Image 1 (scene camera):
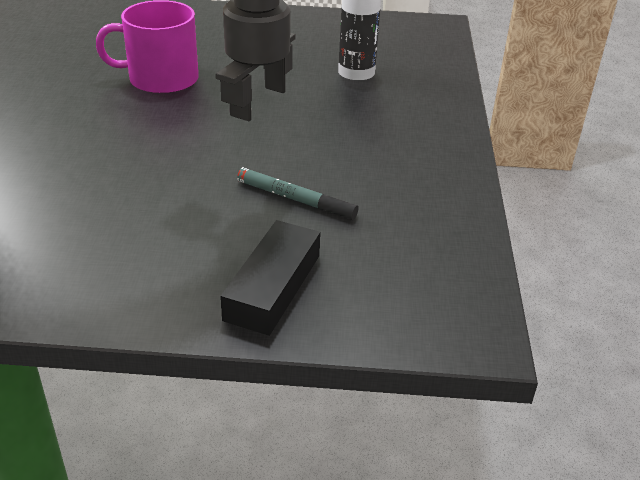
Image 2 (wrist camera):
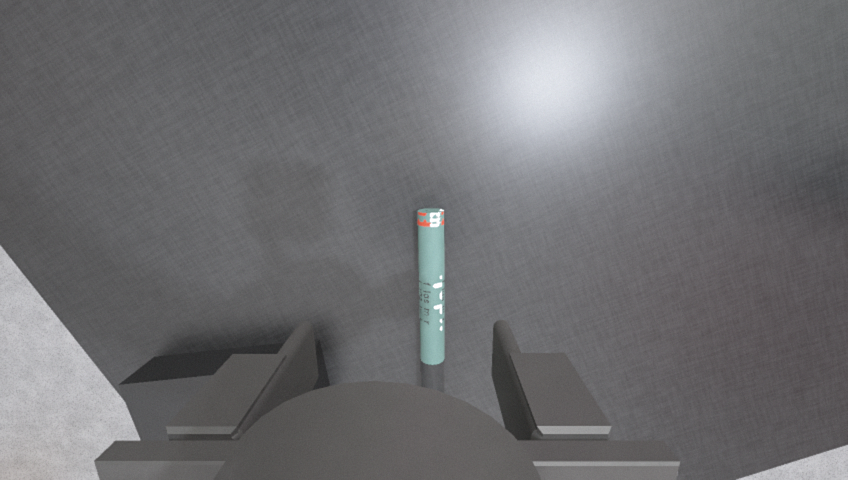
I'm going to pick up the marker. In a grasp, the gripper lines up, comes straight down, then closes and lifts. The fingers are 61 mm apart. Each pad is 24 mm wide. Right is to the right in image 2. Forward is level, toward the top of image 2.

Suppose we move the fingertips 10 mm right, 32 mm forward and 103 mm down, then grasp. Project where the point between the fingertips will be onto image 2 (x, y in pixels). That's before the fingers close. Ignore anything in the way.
(432, 207)

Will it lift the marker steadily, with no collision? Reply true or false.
true

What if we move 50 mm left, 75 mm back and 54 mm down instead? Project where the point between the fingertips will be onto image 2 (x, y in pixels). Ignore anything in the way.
(323, 414)

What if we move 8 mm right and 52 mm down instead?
(427, 289)
